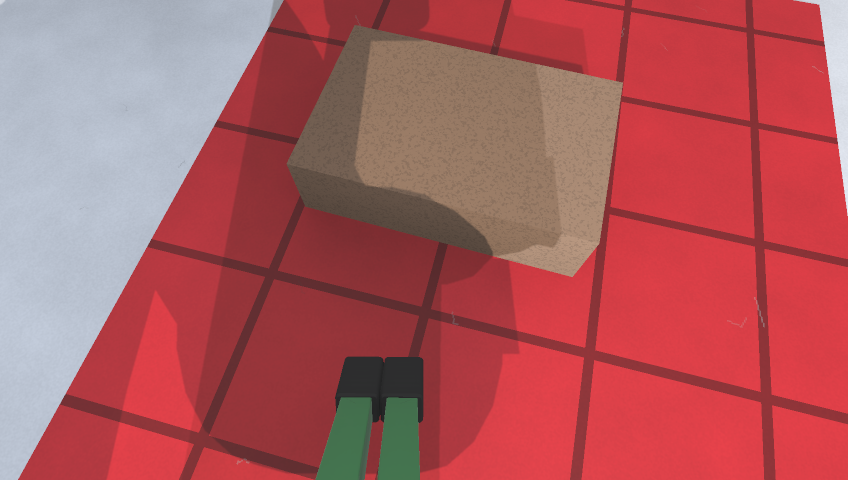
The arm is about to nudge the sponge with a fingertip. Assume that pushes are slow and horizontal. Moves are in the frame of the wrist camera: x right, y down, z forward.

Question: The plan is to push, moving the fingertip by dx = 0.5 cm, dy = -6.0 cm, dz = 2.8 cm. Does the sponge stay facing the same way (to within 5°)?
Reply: No
